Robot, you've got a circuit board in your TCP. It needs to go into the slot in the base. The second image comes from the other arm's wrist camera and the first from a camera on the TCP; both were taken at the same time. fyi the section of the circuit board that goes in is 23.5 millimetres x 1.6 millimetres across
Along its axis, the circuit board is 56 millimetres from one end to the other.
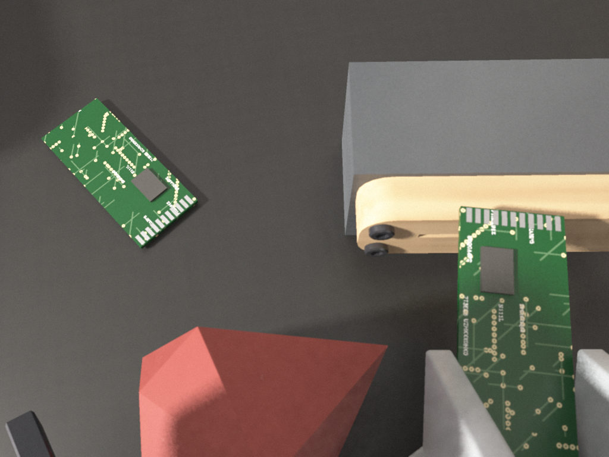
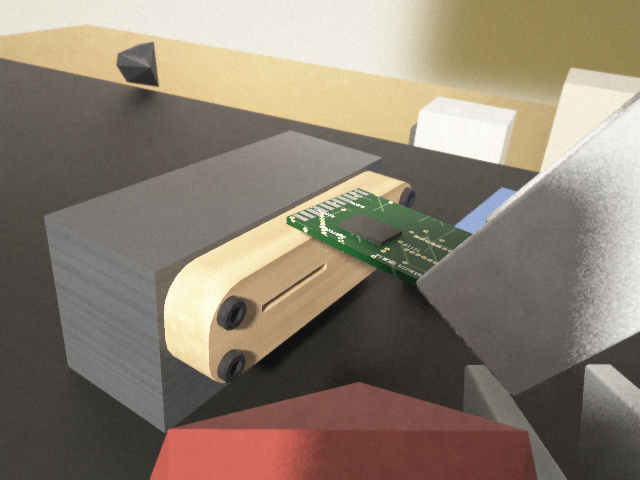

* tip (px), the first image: (510, 211)
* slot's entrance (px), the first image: (464, 235)
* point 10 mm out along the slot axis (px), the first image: (468, 271)
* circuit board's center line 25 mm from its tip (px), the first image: (513, 317)
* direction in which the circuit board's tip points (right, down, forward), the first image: [0.12, -0.92, 0.38]
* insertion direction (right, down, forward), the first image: [0.00, -0.92, 0.38]
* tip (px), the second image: (323, 204)
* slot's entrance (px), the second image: (296, 286)
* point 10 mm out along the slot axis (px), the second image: (333, 303)
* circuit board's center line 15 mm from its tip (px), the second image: (379, 229)
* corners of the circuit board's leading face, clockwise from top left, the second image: (285, 216), (357, 187), (357, 194), (285, 223)
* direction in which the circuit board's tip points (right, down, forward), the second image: [-0.75, -0.36, 0.56]
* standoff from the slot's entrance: 1.5 mm
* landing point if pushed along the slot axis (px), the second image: (318, 202)
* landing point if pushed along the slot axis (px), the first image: (510, 205)
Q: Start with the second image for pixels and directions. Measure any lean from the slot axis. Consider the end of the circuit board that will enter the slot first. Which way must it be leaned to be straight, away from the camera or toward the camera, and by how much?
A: Toward the camera, 6°
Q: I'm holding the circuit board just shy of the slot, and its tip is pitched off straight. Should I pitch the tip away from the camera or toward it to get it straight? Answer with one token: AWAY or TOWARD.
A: TOWARD
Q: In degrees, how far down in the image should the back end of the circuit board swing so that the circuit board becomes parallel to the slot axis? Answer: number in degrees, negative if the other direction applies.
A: -4
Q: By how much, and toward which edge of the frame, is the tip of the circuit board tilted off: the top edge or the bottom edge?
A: 4° toward the top edge
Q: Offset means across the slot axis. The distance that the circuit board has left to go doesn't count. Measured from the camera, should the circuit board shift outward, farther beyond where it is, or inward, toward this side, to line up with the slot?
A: Outward
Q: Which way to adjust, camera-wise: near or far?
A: Far.
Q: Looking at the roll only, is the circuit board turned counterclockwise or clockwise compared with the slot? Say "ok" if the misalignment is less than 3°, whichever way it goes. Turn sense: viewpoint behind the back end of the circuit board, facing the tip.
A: ok
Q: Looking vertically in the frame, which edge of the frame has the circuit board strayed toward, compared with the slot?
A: The top edge
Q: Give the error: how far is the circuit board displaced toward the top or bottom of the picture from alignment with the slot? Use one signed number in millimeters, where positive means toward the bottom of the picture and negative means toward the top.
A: -19.0 mm
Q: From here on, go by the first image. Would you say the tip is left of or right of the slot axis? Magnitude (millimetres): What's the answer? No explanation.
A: 11.6 mm right
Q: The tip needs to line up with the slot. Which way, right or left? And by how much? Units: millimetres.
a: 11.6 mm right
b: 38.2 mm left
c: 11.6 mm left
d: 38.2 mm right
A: c
